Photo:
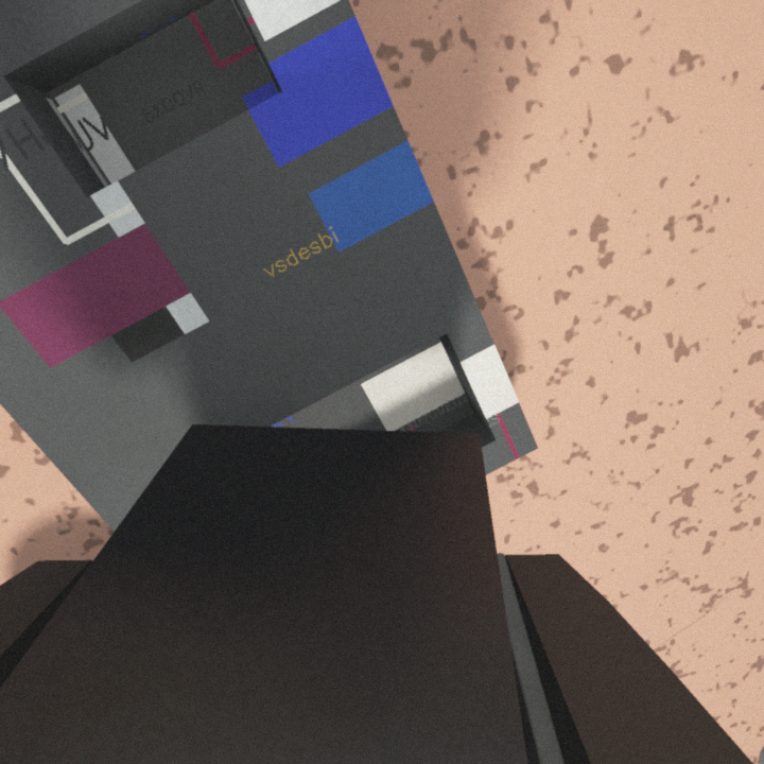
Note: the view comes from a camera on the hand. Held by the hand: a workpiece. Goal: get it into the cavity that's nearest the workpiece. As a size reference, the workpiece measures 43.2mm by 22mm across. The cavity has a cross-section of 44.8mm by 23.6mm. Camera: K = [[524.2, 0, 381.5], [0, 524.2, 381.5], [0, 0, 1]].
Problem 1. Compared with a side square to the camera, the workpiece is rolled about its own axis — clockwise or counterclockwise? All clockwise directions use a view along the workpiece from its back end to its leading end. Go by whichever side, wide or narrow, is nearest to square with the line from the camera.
counterclockwise

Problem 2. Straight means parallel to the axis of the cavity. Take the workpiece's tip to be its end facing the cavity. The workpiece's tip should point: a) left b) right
a

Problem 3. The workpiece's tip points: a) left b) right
b

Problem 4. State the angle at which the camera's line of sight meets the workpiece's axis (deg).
41

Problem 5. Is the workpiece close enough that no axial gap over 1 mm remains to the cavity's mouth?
no

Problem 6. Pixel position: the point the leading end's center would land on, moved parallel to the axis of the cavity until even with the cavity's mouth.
(332, 452)

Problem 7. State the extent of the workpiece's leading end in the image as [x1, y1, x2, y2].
[192, 424, 479, 543]

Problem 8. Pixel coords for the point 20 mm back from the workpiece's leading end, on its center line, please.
(312, 590)

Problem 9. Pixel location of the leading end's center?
(337, 486)

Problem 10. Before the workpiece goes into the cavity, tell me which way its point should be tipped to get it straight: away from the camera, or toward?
Away

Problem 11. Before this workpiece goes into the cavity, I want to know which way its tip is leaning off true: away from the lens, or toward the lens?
Toward the lens

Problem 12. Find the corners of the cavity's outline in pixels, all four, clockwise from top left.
(216, 454), (446, 333), (496, 440), (285, 549)

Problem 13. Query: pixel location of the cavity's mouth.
(362, 447)

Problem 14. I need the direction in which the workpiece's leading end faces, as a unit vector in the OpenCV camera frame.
[0.08, -0.48, 0.88]

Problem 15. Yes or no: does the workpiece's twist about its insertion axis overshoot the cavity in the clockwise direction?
Yes

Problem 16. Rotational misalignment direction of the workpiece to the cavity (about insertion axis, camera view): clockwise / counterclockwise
clockwise
